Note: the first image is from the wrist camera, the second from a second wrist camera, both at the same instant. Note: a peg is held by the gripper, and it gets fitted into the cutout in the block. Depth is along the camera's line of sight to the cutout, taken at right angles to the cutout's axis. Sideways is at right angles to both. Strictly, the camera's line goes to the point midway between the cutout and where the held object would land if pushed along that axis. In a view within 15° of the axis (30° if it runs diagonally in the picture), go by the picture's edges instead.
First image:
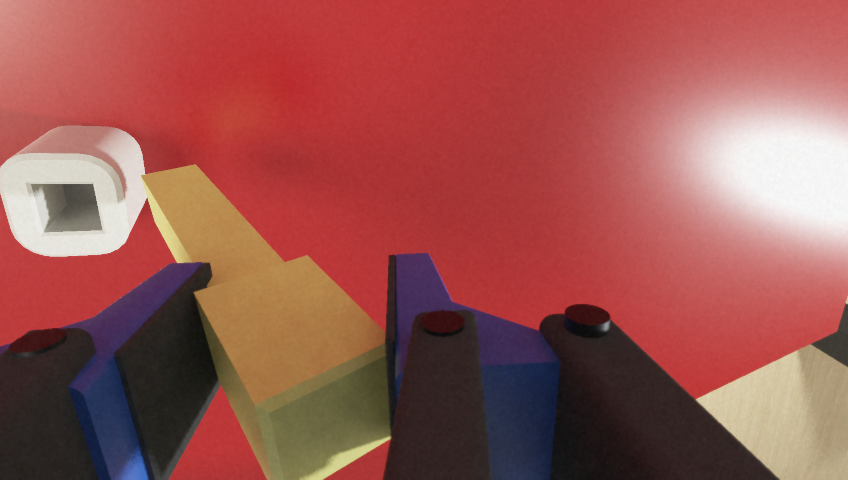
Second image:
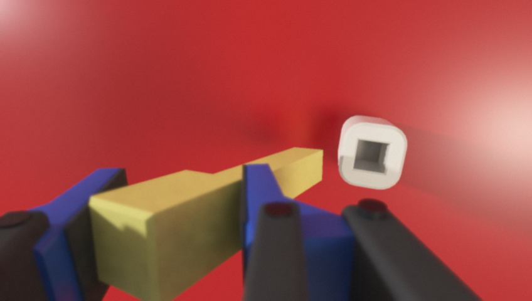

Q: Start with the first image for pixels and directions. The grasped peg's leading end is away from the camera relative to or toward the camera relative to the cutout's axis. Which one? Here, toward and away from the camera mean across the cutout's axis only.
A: toward
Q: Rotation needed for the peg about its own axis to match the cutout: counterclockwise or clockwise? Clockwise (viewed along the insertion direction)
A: clockwise
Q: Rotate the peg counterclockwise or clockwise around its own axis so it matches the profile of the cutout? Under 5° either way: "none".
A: clockwise
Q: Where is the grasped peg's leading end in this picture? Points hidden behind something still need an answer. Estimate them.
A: [174, 191]
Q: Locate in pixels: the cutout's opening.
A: [67, 209]
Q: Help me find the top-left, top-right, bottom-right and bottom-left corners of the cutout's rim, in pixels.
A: [29, 185], [92, 184], [101, 231], [42, 233]
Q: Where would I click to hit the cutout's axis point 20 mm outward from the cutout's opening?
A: [37, 245]
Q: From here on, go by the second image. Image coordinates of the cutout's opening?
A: [371, 156]
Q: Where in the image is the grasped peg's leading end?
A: [308, 163]
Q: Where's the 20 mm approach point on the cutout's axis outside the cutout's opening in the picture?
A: [378, 169]
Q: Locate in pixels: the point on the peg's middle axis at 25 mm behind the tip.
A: [280, 176]
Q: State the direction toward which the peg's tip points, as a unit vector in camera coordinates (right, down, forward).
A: [0.50, -0.16, 0.85]
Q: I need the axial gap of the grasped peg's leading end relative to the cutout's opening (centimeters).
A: 0.4 cm
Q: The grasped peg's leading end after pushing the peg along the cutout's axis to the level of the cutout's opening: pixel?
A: [309, 160]
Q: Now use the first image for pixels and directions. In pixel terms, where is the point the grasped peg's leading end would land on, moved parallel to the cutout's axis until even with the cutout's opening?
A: [176, 186]
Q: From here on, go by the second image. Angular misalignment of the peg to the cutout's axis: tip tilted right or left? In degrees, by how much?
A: right, 18.1°
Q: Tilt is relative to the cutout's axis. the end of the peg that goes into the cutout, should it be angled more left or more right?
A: left
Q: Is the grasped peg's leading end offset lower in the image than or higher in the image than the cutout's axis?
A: lower
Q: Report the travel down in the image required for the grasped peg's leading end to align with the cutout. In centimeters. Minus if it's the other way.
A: -0.3
